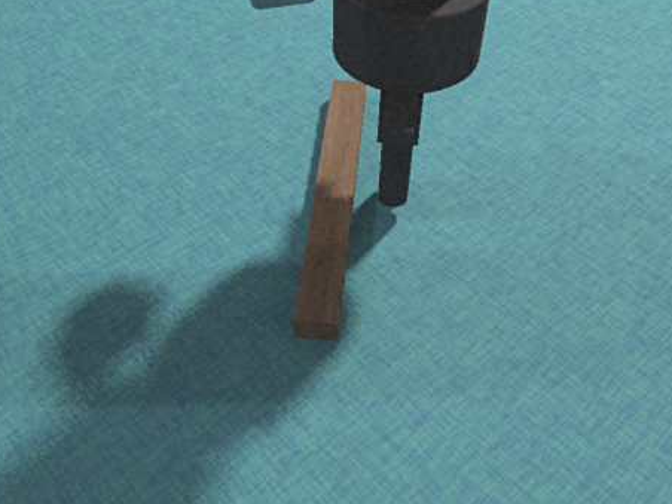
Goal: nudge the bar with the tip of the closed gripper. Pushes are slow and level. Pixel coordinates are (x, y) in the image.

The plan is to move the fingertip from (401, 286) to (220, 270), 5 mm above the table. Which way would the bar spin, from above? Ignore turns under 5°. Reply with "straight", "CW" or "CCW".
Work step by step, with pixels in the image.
In the image, it goes mostly left.
The center of mass is at (335, 192).
The push's line passes below the center of mass.
Pushing left, below the center of mass, turns it clockwise.
Answer: CW
